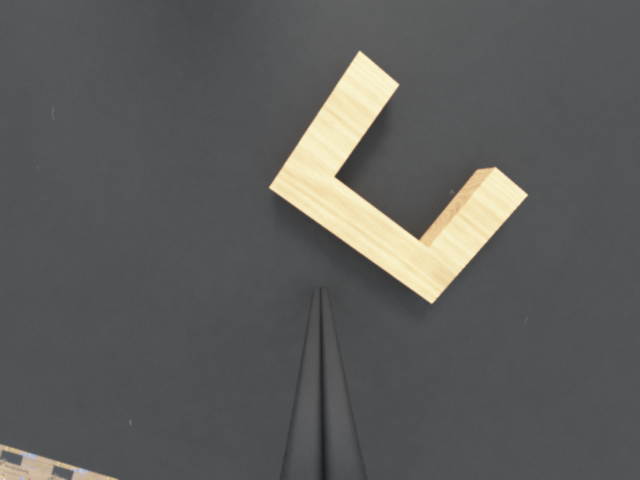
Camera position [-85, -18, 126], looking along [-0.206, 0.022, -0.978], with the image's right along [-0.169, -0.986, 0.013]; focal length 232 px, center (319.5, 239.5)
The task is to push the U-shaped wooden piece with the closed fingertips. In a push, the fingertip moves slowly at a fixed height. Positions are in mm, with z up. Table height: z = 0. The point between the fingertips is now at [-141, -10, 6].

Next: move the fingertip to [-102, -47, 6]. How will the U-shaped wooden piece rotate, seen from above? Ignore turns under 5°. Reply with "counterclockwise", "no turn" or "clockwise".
no turn

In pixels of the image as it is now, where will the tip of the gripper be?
[379, 213]

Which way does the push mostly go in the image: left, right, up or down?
up

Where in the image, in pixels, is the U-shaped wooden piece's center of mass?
[386, 202]

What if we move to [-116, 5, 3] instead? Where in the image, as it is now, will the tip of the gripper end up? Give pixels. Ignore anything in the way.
[285, 254]
